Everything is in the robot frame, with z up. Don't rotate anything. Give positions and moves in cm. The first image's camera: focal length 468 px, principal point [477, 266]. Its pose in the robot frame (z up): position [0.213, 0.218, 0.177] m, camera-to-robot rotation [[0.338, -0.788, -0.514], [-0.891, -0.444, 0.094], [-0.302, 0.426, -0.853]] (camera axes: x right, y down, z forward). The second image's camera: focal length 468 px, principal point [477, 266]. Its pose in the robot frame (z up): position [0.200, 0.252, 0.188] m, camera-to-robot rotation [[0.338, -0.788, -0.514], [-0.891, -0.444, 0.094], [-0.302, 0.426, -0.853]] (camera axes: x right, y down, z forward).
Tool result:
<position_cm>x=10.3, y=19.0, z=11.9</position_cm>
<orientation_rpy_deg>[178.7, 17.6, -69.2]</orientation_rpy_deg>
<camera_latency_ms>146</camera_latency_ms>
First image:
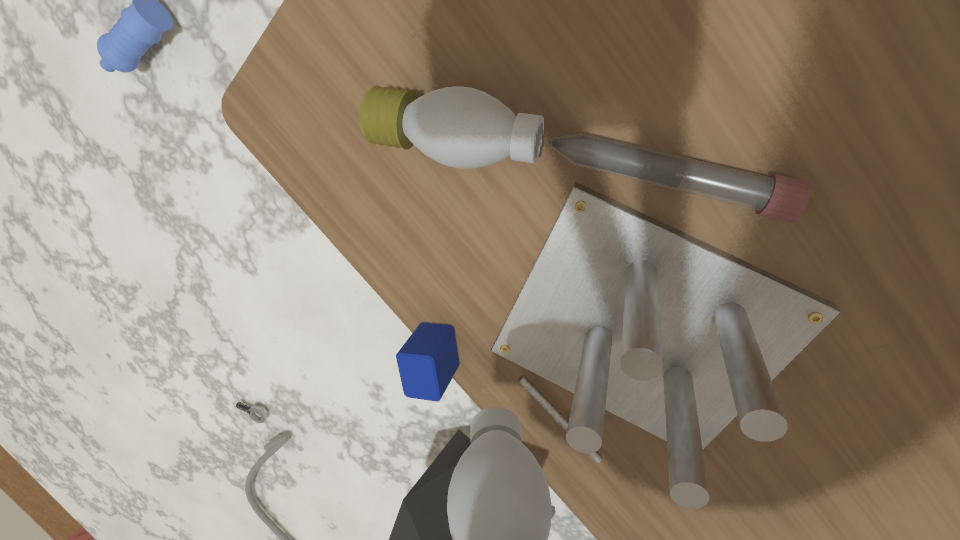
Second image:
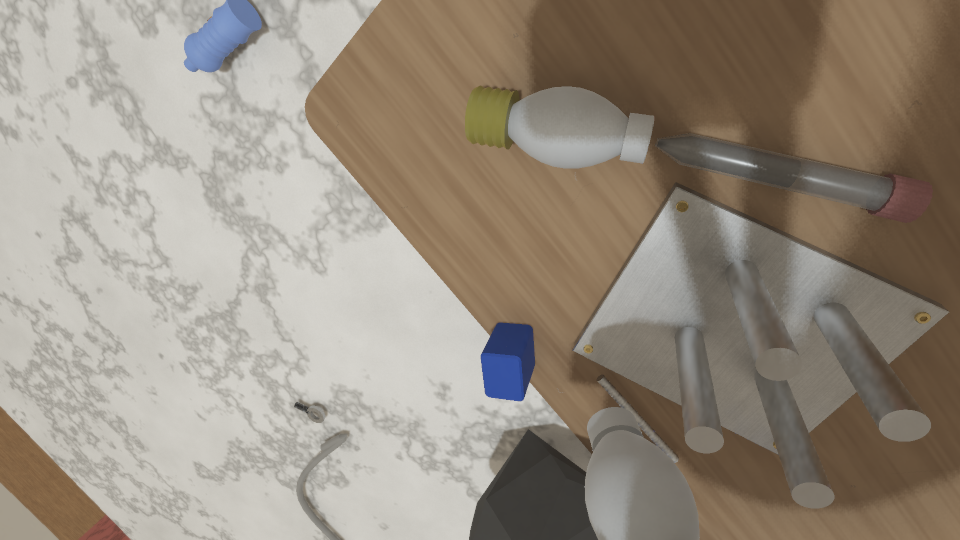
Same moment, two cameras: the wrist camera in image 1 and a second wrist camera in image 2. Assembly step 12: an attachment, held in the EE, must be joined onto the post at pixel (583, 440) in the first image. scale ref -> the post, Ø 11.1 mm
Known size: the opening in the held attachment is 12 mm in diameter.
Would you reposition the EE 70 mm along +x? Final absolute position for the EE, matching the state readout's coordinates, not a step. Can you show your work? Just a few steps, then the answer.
Now at x=10.3, y=19.0, z=11.9
Move by x=7.0, y=0.0, z=0.0
x: 10.3 + 7.0 = 17.3
y: 19.0 + 0.0 = 19.0
z: 11.9 + 0.0 = 11.9
Final answer: x=17.3, y=19.0, z=11.9

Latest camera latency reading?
146 ms

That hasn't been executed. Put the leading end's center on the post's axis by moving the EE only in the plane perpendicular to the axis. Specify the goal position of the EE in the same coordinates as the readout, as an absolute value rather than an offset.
x=11.3, y=16.4, z=11.9
